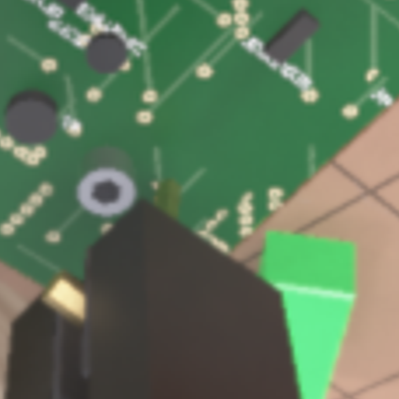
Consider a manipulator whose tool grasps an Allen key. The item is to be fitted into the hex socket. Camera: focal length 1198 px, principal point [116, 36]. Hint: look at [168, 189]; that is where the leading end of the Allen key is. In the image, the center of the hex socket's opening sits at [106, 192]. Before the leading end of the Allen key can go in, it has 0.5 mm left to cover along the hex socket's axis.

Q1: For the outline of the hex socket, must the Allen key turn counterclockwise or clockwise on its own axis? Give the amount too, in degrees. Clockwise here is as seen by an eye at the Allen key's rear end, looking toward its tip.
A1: Can't tell exactly from this view: probably between 16° clockwise and 21° counterclockwise. I'd look again from closer, or from another side.

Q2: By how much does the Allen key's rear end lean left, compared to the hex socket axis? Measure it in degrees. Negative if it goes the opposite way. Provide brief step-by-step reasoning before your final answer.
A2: Tip at [168, 189]
10 mm back along its center line: [163, 224]
If it were straight, that would be at [171, 233]
The difference has a component of 8.1 px left
At about 7.21 px/mm, that's 8.1 / 7.21 = 1.1 mm
Its rear end leans asin(1.1 / 10) = 6° that way, so its tip points right
Answer: +6

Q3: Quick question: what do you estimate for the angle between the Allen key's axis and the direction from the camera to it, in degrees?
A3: 29°

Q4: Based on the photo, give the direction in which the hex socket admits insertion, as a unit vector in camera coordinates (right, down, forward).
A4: [-0.01, -0.50, 0.87]

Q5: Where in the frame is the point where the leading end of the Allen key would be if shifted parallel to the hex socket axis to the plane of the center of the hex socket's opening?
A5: [168, 187]

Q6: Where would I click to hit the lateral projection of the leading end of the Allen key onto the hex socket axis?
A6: [106, 194]
